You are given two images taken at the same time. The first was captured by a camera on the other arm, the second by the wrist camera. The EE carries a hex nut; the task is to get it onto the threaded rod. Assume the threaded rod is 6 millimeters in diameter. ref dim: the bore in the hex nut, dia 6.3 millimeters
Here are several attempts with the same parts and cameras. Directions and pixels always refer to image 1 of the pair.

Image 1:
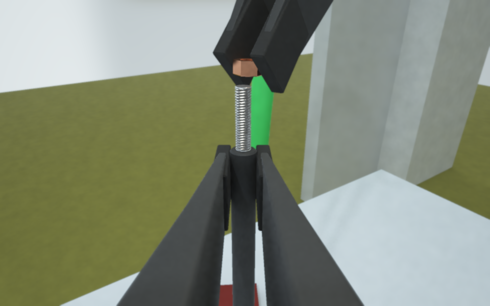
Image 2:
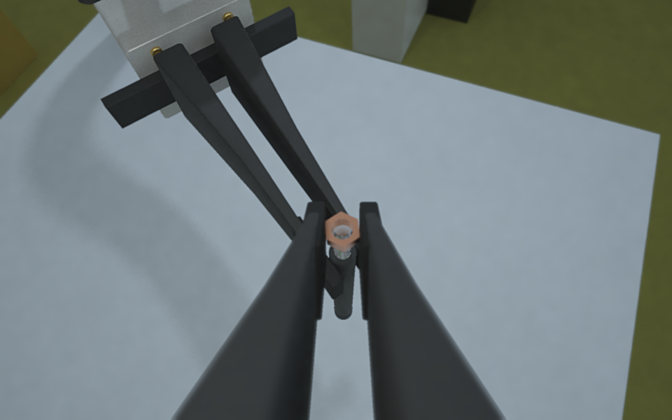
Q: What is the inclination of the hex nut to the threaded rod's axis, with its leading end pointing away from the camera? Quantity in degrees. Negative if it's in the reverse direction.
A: 0
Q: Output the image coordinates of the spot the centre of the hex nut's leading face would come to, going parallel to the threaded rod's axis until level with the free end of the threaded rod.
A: (248, 84)
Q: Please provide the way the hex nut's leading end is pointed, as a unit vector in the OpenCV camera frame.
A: [-0.02, 0.93, 0.37]
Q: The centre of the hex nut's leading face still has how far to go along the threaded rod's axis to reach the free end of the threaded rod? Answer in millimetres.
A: 3.4 mm

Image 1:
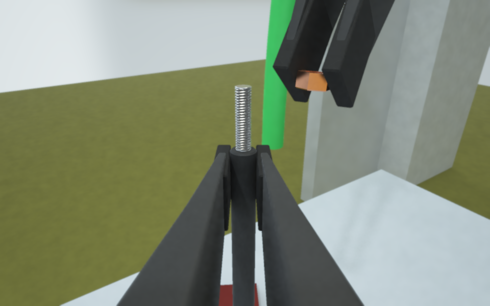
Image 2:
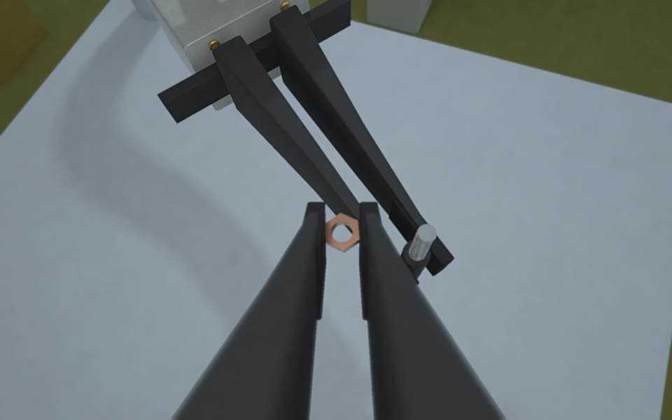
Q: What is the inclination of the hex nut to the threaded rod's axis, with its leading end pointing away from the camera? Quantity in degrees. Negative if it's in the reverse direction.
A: -4
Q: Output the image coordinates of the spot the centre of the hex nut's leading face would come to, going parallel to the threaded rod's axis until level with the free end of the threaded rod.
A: (312, 94)
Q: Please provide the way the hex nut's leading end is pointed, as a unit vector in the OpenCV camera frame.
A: [-0.08, 0.94, 0.32]
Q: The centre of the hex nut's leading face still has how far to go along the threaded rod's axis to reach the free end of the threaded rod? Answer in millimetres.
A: 1.6 mm

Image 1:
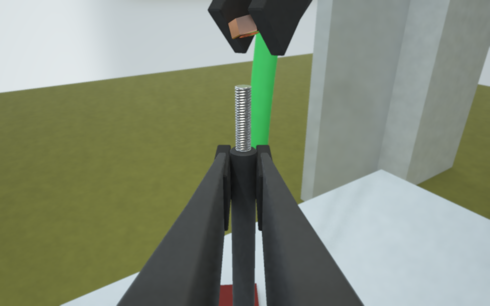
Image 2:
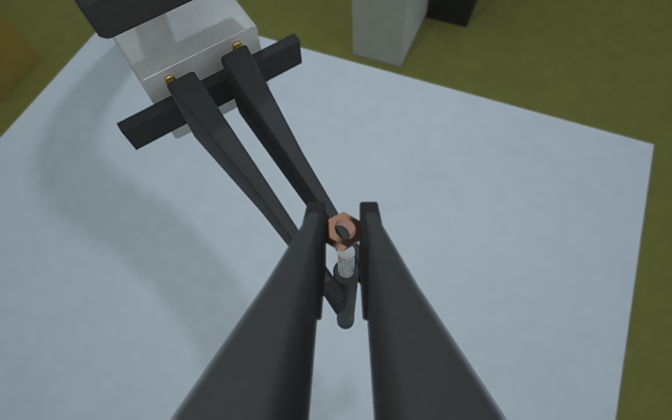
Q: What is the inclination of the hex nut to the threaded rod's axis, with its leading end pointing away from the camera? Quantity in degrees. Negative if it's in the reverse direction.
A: -9
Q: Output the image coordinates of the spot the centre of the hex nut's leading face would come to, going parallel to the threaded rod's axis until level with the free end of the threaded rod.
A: (248, 86)
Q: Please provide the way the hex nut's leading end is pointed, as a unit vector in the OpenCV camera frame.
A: [0.25, 0.94, 0.21]
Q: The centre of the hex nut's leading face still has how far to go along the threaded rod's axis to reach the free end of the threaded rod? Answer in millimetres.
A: 16.8 mm
